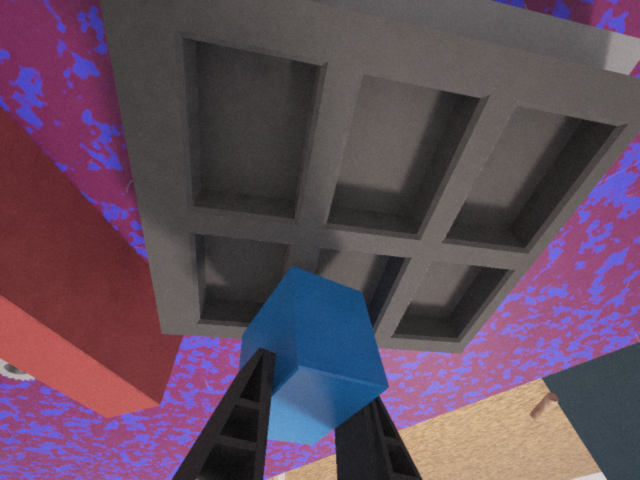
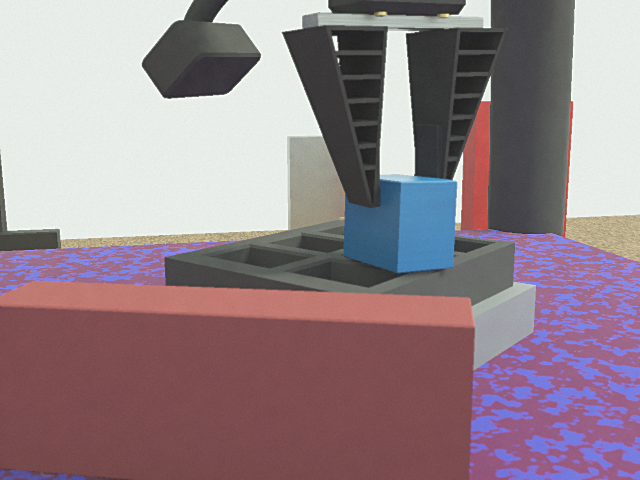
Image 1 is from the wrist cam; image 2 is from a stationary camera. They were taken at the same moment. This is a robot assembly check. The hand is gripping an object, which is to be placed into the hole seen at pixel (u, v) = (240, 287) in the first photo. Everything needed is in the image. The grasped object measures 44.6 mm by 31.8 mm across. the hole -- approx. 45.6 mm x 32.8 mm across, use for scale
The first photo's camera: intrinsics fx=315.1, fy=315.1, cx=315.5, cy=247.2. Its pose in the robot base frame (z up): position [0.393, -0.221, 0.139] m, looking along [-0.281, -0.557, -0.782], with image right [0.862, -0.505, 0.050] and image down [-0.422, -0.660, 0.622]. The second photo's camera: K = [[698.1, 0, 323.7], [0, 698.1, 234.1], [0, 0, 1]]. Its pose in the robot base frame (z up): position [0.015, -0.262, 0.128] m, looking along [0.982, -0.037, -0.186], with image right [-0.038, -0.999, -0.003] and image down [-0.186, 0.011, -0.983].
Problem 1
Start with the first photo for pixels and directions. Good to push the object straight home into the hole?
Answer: Not yet. Tilt the object's back end 3° left, pivoting on its leading end. Roll it 21° counterclockwise, as seen from its back end. Shift the object 24 mm left and 11 mm towards the camera. Then guide it straight in.
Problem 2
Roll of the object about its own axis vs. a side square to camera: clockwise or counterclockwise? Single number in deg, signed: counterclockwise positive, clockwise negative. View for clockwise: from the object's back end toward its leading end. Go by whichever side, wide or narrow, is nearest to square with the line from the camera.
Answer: -32
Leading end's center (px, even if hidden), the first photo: (299, 312)
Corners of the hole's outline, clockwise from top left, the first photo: (193, 235), (290, 246), (276, 327), (199, 321)
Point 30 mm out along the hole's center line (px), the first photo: (227, 356)
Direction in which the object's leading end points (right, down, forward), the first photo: [-0.10, -0.63, 0.77]
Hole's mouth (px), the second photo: (347, 271)
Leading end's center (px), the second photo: (396, 262)
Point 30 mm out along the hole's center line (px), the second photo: (348, 206)
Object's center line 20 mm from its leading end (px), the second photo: (398, 220)
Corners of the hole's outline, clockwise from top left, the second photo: (287, 270), (330, 258), (409, 272), (367, 286)
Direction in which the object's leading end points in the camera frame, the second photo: [-0.03, 0.99, 0.15]
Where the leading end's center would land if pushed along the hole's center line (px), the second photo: (396, 264)
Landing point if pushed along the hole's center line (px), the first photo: (299, 310)
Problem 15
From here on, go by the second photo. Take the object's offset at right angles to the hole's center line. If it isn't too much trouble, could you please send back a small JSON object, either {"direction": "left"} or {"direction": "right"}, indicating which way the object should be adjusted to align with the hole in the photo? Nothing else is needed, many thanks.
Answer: {"direction": "left"}
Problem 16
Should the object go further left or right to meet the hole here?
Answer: left
